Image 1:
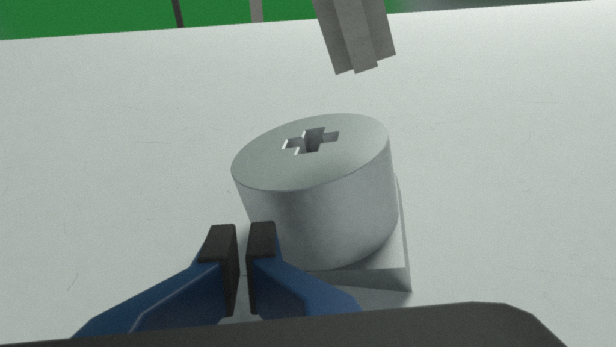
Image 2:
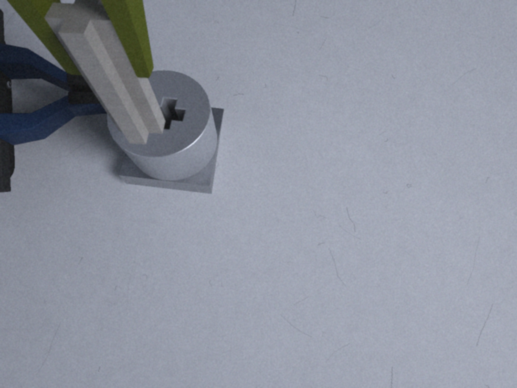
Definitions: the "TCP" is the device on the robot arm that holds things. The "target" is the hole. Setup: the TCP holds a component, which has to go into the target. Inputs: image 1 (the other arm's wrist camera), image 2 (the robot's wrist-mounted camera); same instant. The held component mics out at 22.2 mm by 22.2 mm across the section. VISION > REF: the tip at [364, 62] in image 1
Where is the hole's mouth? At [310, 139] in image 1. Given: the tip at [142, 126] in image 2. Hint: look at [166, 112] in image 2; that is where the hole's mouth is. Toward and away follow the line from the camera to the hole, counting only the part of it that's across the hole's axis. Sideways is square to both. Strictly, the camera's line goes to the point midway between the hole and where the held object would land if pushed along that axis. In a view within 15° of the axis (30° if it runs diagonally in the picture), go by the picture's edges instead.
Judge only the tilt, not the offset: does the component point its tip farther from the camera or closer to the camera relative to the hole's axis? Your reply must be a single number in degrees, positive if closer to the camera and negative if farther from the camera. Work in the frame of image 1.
0
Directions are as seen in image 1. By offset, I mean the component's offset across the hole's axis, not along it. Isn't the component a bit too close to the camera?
Yes
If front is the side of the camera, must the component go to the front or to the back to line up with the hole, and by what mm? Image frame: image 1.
To the back, 3 mm.
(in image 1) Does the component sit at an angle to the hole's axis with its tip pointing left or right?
right
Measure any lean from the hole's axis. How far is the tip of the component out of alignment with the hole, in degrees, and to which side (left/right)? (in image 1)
7 degrees, right
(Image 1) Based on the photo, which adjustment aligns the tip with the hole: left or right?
left
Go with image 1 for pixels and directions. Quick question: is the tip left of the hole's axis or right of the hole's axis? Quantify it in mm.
27 mm right
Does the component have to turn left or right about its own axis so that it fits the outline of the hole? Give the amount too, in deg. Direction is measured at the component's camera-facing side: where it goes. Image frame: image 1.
4° left
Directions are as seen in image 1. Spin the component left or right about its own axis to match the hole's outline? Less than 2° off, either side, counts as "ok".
left
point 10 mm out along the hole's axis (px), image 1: [305, 118]
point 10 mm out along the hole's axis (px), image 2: [161, 103]
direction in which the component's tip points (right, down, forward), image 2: [-0.02, 0.44, 0.90]
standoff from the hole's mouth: 27 mm
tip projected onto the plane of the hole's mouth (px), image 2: [158, 150]
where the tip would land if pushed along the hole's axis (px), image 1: [374, 129]
